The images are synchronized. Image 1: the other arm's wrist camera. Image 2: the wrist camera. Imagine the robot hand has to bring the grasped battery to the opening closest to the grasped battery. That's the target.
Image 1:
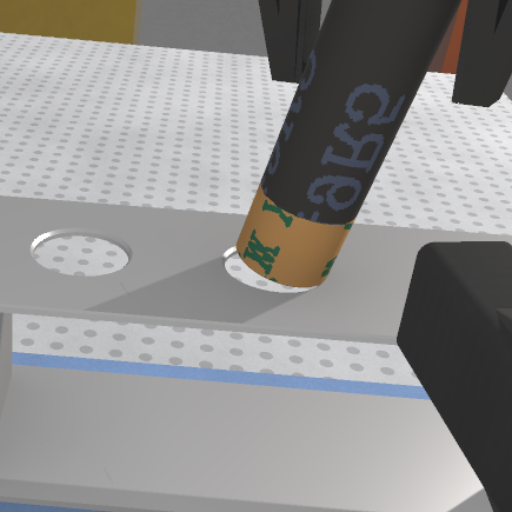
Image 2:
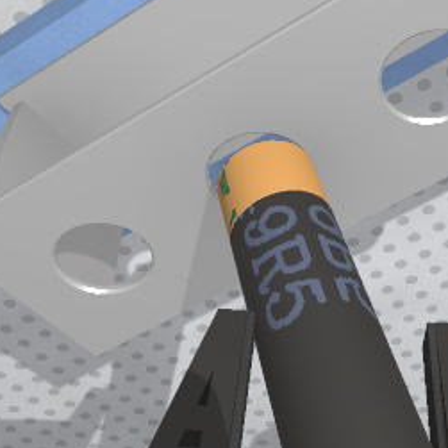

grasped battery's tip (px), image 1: (281, 259)
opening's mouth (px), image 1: (273, 266)
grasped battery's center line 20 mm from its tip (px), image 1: (320, 169)
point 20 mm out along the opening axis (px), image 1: (292, 169)
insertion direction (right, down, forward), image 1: [-0.05, 0.84, 0.54]
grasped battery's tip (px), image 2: (265, 179)
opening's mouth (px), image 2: (258, 174)
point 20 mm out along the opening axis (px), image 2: (260, 253)
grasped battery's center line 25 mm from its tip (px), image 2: (298, 277)
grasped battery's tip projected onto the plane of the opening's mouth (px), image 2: (265, 173)
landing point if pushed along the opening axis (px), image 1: (279, 267)
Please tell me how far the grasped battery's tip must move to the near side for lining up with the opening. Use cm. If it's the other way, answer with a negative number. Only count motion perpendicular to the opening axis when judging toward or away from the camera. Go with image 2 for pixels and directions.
-0.03
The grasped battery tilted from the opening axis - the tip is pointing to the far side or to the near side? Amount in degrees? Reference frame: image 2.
1° to the far side
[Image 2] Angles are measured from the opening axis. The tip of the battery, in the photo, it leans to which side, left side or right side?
left
